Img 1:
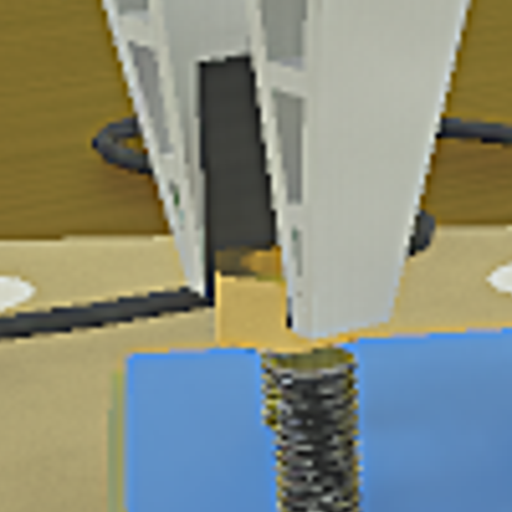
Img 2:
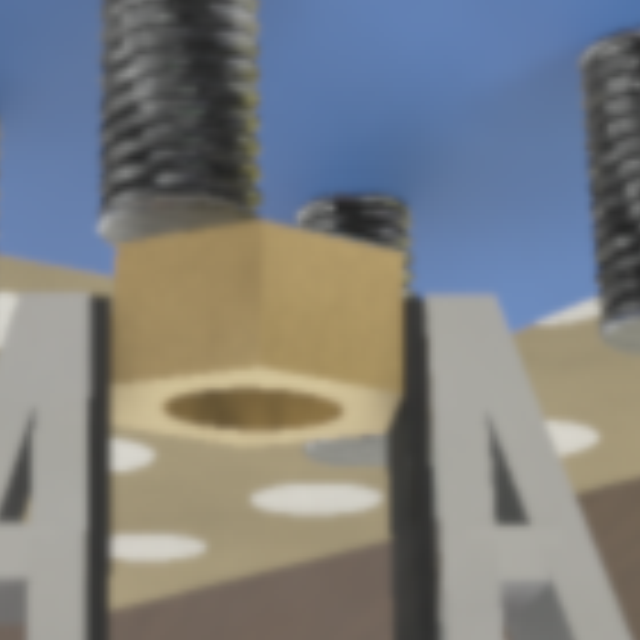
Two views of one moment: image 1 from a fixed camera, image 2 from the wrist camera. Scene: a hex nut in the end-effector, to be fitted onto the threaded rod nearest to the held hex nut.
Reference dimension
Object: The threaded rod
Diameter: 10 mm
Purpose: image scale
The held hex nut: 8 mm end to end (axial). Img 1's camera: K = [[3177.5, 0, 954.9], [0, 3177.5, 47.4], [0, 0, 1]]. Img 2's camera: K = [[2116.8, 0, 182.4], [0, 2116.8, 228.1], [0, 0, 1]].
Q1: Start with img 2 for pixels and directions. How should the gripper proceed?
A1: Shift the hex nut 4.4 mm left and 0.7 mm away from the camera. Then slide it straight on.
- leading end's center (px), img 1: [285, 331]
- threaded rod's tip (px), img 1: [313, 358]
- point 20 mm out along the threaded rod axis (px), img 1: [307, 191]
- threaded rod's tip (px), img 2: [180, 234]
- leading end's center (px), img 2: [255, 267]
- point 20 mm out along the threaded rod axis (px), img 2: [180, 571]
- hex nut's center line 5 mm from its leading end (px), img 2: [253, 350]
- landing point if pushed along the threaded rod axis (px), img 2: [254, 229]
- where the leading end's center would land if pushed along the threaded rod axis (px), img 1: [286, 351]
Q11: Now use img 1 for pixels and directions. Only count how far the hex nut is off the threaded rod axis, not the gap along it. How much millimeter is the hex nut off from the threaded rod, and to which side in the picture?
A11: 3.0 mm to the left
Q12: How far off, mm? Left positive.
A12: 3.0 mm
